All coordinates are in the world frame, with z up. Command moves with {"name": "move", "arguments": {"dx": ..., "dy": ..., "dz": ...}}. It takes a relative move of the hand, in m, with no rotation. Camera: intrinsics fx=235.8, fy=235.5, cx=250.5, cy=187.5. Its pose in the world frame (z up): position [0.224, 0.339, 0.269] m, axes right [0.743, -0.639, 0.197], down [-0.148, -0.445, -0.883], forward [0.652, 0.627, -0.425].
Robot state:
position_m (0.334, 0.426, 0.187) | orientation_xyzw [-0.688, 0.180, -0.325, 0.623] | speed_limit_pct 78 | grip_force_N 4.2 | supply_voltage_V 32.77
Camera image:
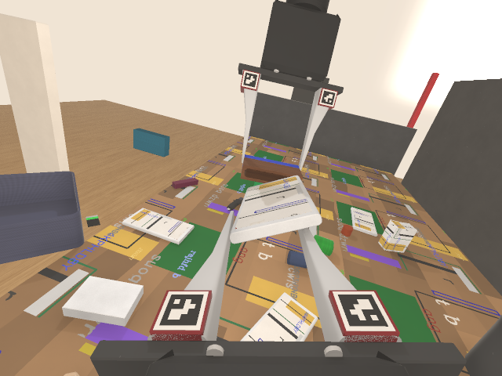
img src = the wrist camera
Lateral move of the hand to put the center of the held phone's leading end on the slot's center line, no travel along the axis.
{"name": "move", "arguments": {"dx": -0.002, "dy": 0.001, "dz": 0.004}}

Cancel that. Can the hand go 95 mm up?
{"name": "move", "arguments": {"dx": 0.000, "dy": 0.000, "dz": 0.095}}
